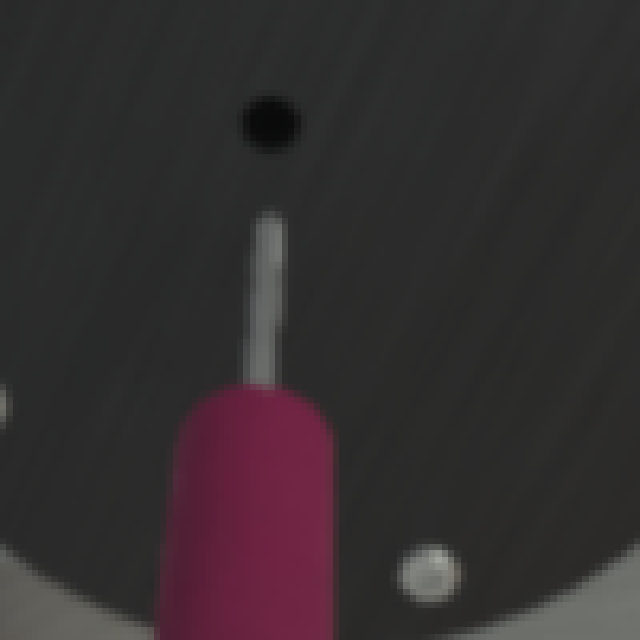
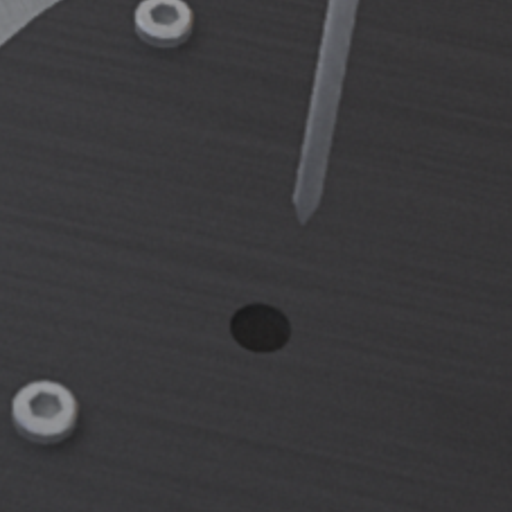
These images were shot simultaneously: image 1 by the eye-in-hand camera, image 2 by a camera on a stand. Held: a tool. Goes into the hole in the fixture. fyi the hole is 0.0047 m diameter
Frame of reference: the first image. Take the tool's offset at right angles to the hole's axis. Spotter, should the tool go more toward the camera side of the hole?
Yes
